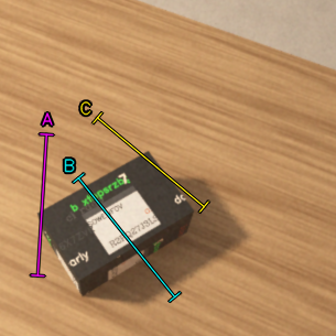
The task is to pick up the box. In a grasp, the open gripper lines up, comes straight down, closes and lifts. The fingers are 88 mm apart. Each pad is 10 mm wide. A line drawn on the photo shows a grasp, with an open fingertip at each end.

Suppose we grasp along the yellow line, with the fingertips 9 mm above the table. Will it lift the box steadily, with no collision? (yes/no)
no
